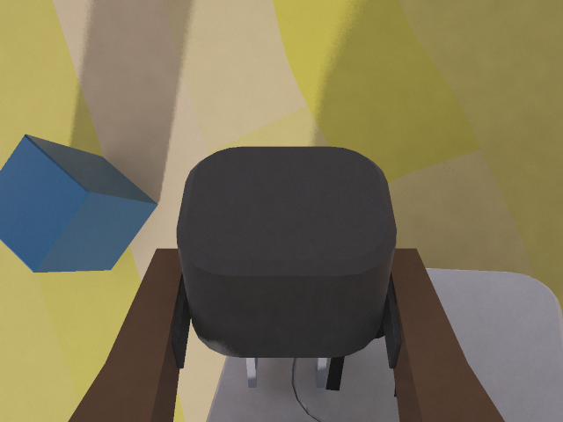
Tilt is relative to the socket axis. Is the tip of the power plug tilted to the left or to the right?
The tip is tilted to the left.
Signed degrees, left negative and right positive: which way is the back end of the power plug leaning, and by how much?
+11°
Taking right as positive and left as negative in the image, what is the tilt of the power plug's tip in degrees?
-11°
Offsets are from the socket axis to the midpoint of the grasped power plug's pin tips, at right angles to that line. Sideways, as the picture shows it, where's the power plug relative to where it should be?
Too far left
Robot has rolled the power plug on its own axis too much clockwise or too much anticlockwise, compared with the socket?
anticlockwise
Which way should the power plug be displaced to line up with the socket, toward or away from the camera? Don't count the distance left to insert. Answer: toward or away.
toward
